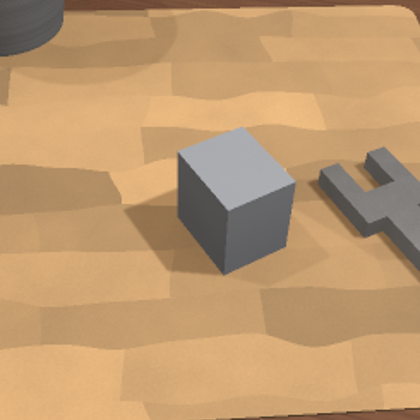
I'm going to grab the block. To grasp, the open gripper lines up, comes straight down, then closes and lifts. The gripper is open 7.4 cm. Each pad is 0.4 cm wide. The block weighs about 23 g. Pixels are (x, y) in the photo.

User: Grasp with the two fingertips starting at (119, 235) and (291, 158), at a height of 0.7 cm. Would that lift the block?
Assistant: Yes
